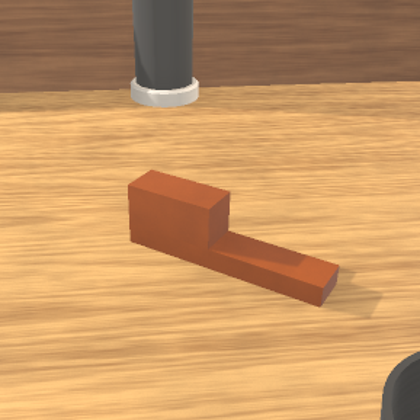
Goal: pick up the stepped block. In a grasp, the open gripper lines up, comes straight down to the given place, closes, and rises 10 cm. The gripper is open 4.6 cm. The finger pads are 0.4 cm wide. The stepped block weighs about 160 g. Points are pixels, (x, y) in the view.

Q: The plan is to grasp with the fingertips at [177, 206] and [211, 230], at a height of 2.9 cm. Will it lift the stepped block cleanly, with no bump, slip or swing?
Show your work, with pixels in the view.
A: Way in: a finger hits the stepped block at [175, 181].
Answer: No.
